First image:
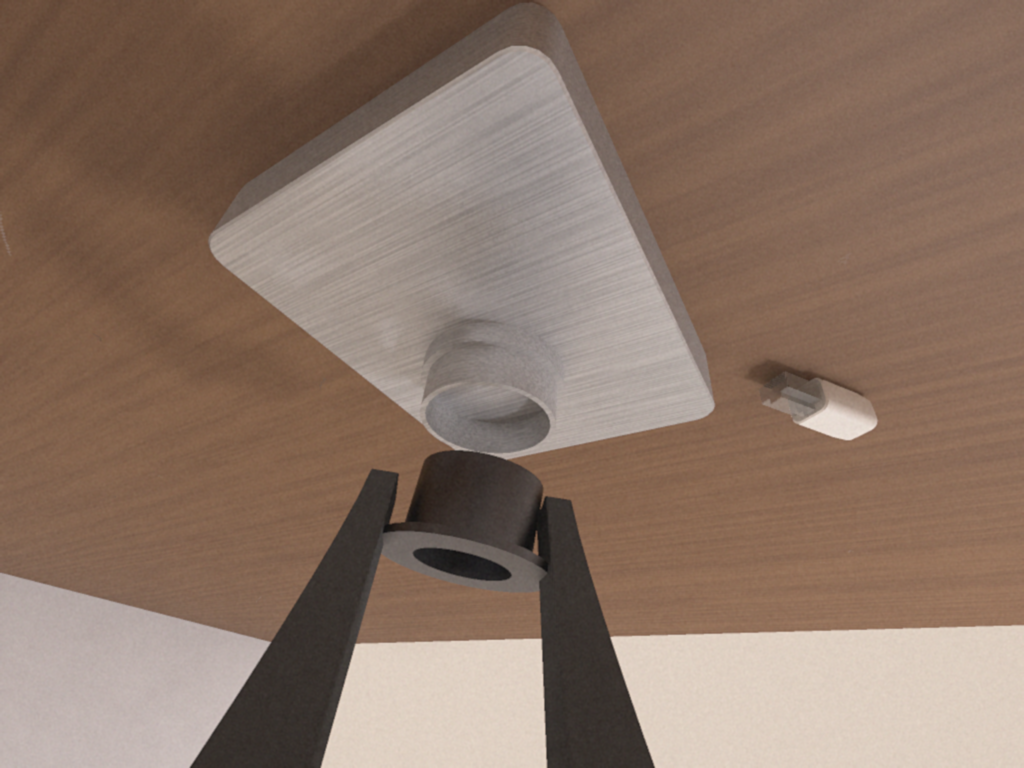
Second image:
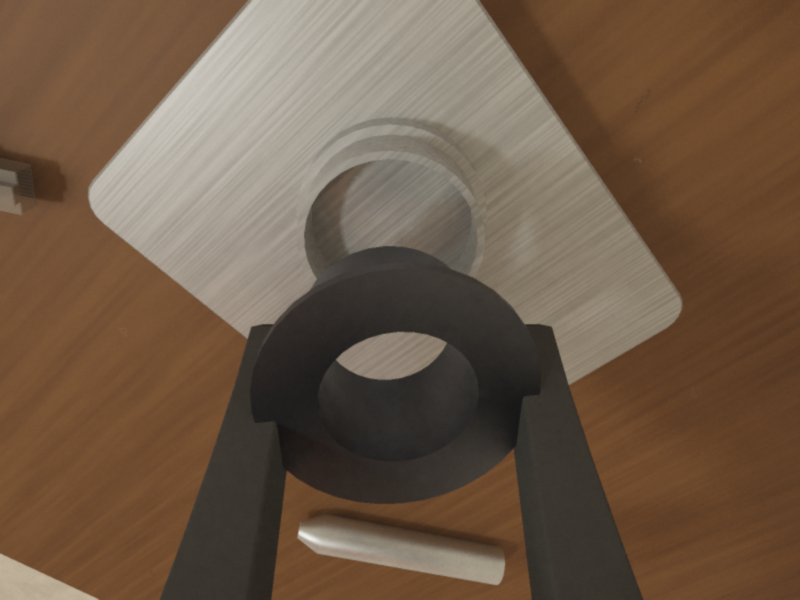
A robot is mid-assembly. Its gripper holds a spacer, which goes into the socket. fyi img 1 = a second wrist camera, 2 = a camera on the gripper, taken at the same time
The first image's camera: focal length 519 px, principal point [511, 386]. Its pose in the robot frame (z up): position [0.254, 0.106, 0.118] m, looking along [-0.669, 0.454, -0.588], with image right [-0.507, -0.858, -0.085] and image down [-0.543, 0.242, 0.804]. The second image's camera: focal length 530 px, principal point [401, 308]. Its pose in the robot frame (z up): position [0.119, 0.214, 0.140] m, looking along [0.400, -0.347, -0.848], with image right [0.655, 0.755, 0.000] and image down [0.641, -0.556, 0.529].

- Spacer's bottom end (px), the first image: [482, 479]
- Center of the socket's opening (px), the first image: [487, 422]
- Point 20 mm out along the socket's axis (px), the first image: [479, 486]
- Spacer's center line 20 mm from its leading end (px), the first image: [463, 558]
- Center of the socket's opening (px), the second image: [390, 245]
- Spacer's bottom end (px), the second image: [387, 326]
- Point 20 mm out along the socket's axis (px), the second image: [388, 294]
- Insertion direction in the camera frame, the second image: [0.00, -0.53, 0.85]
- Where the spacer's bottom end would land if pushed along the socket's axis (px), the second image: [390, 272]
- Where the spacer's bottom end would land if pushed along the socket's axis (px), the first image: [491, 411]
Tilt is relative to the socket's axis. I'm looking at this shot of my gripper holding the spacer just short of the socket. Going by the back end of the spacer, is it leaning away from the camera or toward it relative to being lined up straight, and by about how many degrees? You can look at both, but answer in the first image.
Away from the camera, 3°
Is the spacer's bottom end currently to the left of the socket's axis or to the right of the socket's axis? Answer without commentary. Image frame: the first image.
Right
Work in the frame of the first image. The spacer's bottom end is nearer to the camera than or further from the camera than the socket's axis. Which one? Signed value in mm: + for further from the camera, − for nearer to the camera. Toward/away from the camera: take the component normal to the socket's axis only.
-6.2
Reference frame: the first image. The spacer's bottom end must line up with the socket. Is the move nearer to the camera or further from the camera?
Further
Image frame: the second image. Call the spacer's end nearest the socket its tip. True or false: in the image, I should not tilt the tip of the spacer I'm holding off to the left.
True
